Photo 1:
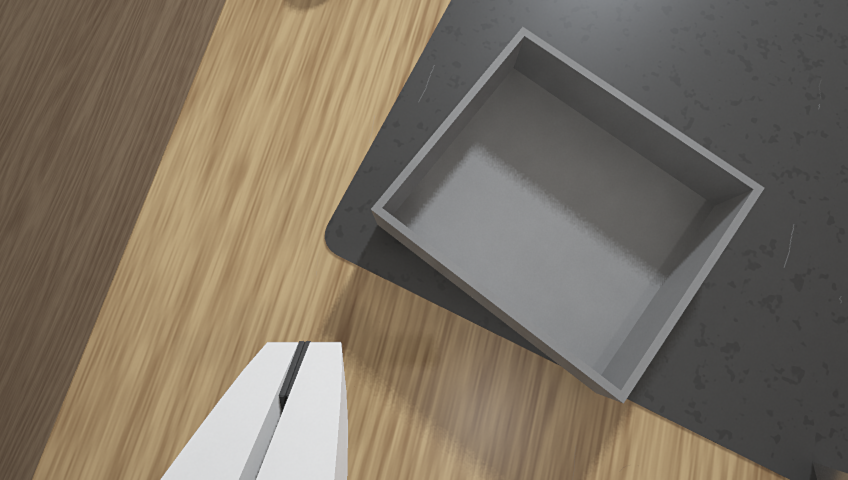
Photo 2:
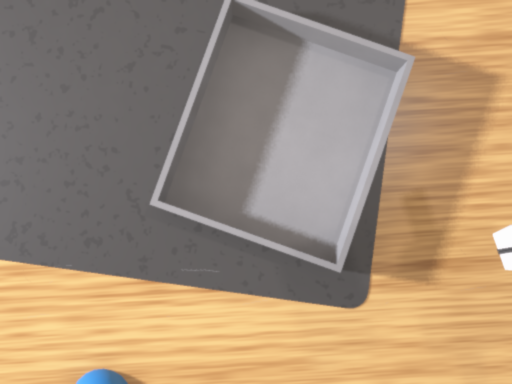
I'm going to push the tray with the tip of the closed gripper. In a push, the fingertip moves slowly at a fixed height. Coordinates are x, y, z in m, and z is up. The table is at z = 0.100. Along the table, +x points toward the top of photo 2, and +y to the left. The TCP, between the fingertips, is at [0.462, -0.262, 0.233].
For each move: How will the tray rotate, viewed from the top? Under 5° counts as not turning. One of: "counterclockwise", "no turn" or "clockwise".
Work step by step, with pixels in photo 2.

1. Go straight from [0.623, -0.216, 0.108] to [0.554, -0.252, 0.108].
Center of mass: [281, 135]
Path: [358, 11] to [411, 108]
Looking along the push, its line passes 0.088 m left of the center of mass.
Pushing on the left turns it clockwise.
Answer: clockwise
